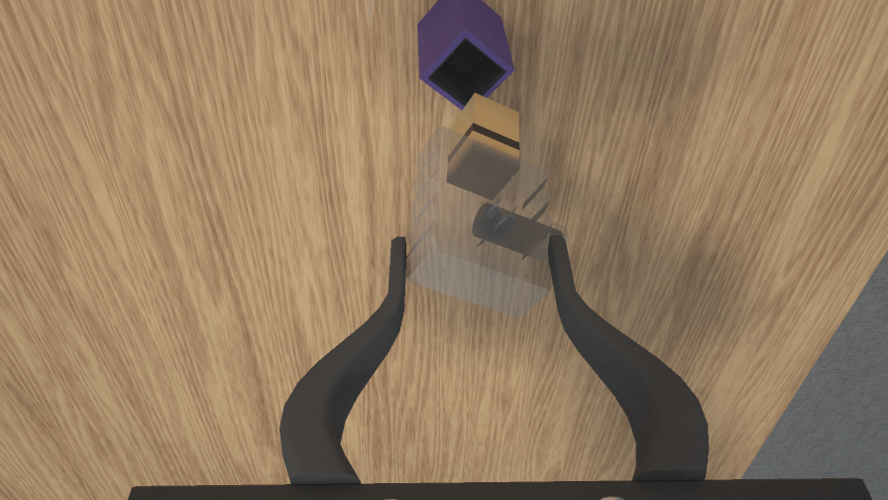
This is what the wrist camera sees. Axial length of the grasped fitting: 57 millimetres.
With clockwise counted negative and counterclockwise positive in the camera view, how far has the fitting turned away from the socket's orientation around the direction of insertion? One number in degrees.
+14.1°

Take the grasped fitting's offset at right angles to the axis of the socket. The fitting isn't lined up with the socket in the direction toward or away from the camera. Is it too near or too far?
Too far

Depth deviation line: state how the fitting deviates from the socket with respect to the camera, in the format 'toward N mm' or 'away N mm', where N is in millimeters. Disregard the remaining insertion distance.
away 6.0 mm

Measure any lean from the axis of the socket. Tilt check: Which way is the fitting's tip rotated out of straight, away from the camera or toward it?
The tip is rotated 9.2° toward the camera.

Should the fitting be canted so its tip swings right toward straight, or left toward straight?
Left

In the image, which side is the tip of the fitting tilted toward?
Right

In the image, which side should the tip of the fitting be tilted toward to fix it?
Left

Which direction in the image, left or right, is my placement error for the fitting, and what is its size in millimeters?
Right, 2.9 mm

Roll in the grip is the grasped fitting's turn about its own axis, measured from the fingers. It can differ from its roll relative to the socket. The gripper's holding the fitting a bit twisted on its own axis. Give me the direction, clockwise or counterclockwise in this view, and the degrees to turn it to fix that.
Counterclockwise, 26.7°

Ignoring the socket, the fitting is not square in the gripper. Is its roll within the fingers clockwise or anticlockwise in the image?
Clockwise

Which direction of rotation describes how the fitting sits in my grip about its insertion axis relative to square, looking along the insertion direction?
Clockwise
